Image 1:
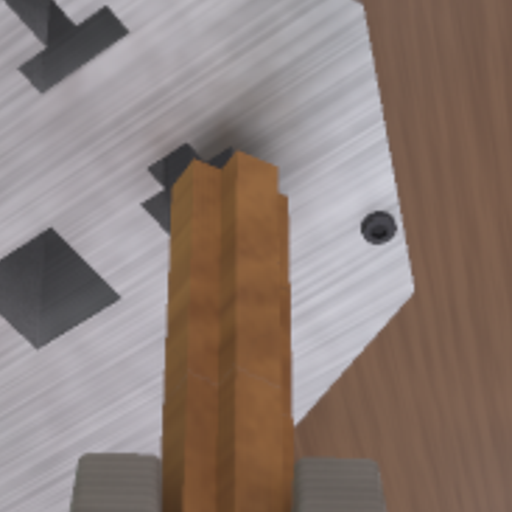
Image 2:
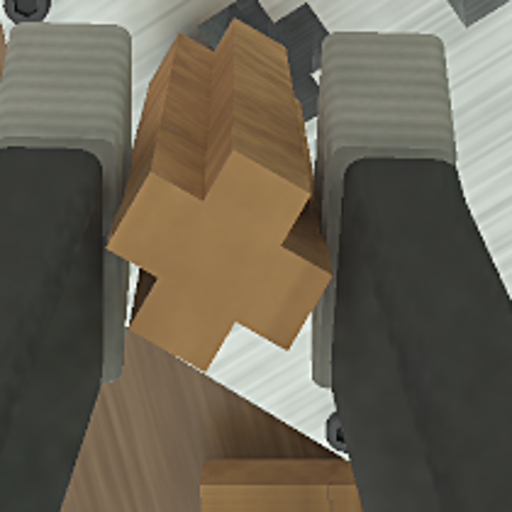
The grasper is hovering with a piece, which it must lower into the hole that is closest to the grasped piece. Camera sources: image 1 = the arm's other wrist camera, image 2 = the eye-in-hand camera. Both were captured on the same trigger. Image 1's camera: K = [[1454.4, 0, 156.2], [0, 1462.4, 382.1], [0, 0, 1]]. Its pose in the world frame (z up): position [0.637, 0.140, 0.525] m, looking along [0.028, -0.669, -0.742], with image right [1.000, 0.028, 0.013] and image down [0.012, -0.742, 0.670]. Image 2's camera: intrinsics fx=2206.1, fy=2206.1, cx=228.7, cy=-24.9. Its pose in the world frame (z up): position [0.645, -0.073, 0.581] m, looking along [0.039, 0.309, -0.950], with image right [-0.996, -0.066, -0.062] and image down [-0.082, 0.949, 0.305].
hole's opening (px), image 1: [199, 192]
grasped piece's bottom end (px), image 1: [230, 191]
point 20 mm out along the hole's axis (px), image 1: [204, 275]
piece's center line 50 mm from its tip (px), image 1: [227, 483]
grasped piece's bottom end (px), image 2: [224, 92]
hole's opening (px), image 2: [265, 66]
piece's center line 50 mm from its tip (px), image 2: [222, 175]
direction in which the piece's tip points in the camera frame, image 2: [0.00, -0.10, 1.00]
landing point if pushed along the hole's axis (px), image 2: [226, 82]
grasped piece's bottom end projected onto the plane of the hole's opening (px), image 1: [229, 179]
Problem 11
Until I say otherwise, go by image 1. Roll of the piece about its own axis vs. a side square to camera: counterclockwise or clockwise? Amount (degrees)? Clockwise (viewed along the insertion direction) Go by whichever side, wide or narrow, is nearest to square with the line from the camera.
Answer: clockwise, 29.2 degrees
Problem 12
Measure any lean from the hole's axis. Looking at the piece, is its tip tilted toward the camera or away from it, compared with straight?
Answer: toward
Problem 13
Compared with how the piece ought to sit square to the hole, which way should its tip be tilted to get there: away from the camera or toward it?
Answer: Away from the camera
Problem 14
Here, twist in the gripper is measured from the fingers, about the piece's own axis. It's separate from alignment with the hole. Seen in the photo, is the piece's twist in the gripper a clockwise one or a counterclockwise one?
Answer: It's a clockwise twist.
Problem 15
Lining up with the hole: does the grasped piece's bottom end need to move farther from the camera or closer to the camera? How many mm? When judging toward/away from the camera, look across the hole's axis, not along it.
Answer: farther, 1.9 mm
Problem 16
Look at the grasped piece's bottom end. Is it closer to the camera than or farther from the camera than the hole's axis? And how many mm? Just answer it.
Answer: closer, 1.9 mm
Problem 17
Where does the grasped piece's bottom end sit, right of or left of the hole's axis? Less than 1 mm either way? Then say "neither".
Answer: right
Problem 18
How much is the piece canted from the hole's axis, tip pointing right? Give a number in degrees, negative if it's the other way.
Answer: +3.9
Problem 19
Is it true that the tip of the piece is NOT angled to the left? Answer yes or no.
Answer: yes
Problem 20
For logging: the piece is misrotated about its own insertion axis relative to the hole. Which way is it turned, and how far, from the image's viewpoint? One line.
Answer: counterclockwise 25.4 degrees
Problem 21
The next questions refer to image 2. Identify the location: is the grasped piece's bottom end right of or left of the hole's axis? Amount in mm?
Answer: left, 4.1 mm
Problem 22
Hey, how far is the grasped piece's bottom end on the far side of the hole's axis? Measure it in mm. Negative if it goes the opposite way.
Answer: +2.7
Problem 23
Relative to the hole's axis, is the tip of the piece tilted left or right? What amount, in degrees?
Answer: left, 1.5 degrees
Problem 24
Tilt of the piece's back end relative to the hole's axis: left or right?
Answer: right
